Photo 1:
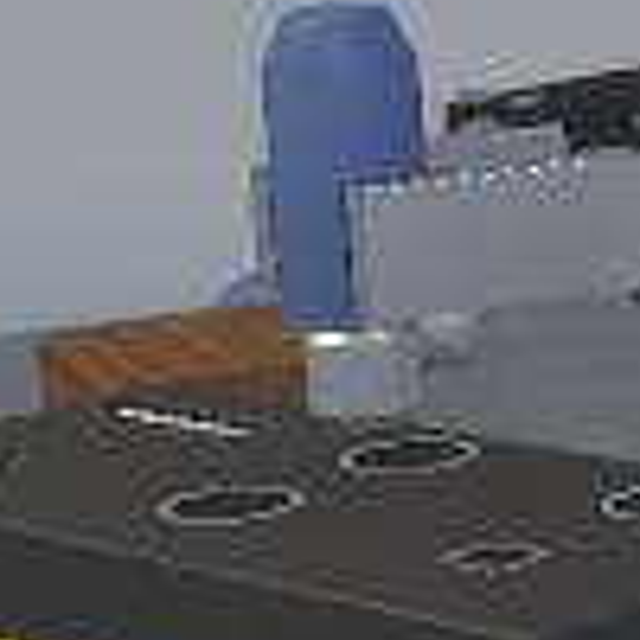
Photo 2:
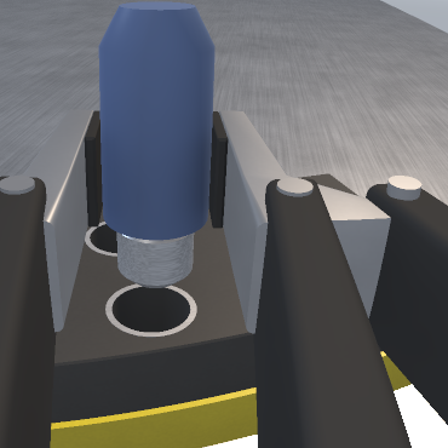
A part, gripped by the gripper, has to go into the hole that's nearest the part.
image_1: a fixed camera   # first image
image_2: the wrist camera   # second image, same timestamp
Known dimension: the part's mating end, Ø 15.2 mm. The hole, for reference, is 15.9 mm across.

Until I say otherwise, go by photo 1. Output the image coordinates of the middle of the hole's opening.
[408, 455]
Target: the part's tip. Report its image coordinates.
[369, 421]
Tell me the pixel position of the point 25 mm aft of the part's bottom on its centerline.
[353, 233]
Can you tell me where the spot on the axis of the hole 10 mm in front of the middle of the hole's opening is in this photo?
[402, 381]
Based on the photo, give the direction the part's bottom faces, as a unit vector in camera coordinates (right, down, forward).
[0.08, 0.97, 0.23]
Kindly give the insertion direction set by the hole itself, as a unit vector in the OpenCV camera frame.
[0.08, 0.97, 0.23]
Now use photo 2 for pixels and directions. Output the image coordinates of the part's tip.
[155, 273]
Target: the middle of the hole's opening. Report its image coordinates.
[151, 308]
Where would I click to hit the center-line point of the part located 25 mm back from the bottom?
[156, 161]
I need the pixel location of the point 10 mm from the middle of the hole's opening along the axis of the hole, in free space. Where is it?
[151, 267]
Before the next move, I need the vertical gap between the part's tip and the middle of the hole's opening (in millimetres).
5
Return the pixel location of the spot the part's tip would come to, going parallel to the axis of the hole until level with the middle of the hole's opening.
[155, 294]
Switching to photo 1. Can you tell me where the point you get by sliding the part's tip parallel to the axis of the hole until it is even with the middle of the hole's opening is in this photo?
[372, 460]
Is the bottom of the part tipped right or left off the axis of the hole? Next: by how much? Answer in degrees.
0°
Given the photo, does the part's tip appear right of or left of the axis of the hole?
left
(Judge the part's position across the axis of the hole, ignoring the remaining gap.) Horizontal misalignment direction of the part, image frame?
left
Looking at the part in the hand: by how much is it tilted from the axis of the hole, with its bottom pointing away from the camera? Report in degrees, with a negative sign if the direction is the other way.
0
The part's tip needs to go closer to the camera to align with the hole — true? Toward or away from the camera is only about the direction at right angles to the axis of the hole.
no
